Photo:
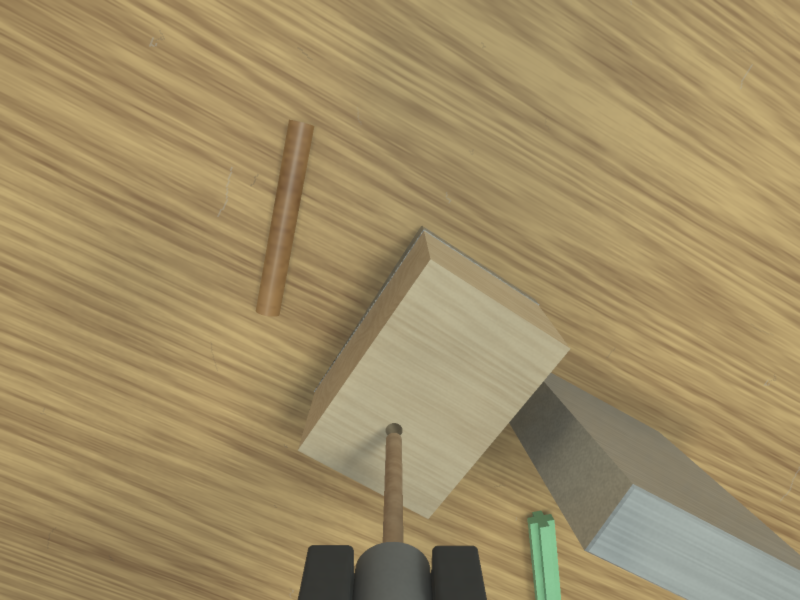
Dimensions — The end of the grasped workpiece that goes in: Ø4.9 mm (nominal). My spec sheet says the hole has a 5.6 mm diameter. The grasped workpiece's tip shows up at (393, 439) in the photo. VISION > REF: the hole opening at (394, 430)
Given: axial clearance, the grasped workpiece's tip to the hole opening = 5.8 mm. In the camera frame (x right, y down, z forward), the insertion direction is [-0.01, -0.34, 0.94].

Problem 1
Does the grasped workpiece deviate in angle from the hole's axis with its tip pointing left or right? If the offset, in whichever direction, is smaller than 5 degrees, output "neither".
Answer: neither
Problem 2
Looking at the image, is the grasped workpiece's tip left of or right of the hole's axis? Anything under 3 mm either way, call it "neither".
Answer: neither
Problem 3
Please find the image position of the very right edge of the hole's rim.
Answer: (402, 430)
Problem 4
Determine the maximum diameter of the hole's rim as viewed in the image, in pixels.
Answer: 17
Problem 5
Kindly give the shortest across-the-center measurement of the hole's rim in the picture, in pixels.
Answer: 15
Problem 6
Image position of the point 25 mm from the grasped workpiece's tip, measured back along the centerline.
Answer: (393, 495)
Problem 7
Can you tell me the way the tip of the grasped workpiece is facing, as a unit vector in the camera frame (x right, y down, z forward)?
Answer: [-0.01, -0.34, 0.94]
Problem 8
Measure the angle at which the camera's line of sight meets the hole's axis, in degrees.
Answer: 34
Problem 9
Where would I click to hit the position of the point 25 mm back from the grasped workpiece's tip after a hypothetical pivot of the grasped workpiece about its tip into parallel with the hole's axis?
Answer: (393, 495)
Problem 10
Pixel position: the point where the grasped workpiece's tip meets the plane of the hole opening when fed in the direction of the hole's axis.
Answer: (393, 428)
